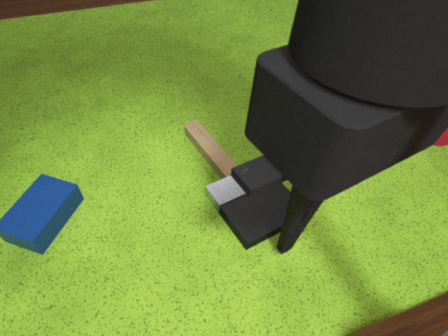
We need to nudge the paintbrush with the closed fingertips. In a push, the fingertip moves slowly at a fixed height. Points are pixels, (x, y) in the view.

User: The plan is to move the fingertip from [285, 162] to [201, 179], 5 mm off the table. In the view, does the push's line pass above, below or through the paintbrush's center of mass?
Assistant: Above it

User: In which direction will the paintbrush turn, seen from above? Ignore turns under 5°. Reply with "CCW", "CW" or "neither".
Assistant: CCW
